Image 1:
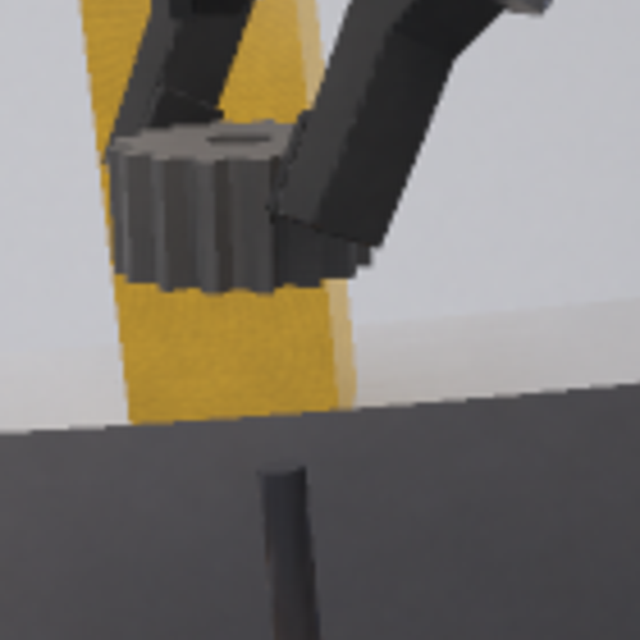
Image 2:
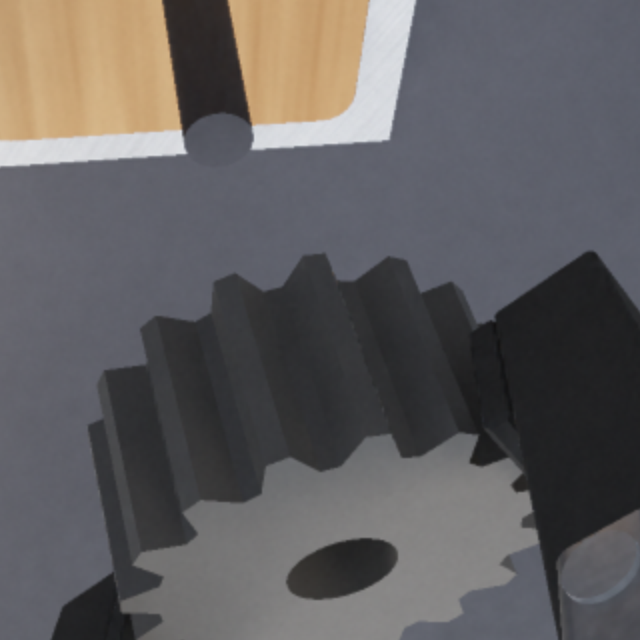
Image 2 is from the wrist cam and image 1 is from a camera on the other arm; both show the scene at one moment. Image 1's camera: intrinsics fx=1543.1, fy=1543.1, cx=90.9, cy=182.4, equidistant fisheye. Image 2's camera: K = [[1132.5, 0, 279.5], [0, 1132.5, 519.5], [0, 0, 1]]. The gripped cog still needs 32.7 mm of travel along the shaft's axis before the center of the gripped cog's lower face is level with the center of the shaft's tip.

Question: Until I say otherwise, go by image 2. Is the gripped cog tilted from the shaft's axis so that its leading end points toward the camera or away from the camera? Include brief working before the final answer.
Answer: Leading end at (291, 404)
10 mm back along its center line: (317, 488)
If it were straight, that would be at (307, 494)
The difference has a component of 3.9 px toward the camera
At about 5.0 px/mm, that's 3.9 / 5.0 = 0.8 mm
Its rear end leans asin(0.8 / 10) = 5° that way, so its leading end points away from the camera
Answer: away
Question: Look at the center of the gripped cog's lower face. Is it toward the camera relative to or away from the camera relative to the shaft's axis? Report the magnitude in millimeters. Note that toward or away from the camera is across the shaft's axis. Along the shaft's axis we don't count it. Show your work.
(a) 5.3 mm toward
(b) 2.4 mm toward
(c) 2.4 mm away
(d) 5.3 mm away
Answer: Image 2: leading end at (291, 404), shaft at (218, 140)
Image 1: leading end at (243, 263), shaft at (281, 466)
Let g be the gap along the axis, d the offset away from image 2's camera, and s the offset to the right in image 2
s ≈ 2.6 mm
In image 2 it looks 24.8 mm out along the axis: 0.71 g + 0.71 d - 0.01 s = 24.8
In image 1 it looks -2.5 mm across the axis (right is positive): -1.0 d - 0.04 s = -2.5
Solving: g = 32.6 mm, d = 2.4 mm
Answer: c
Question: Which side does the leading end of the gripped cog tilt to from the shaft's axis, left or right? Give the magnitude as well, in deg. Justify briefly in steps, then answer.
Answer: Leading end at (291, 404)
10 mm back along its center line: (317, 488)
If it were straight, that would be at (307, 494)
The difference has a component of 10.3 px right
At about 10.86 px/mm, that's 10.3 / 10.86 = 0.9 mm
Its rear end leans asin(0.9 / 10) = 5° that way, so its leading end points left
Answer: left, 5 degrees
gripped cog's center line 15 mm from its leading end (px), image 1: (240, 164)
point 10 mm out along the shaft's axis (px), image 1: (274, 404)
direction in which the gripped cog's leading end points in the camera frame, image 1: [0.05, 0.98, 0.18]
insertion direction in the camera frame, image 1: [0.12, 0.99, 0.07]
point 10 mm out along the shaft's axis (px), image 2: (231, 212)
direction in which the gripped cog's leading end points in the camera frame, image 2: [-0.23, -0.83, 0.51]
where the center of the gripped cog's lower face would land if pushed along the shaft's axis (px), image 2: (245, 152)
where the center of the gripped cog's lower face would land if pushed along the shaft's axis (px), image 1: (265, 472)
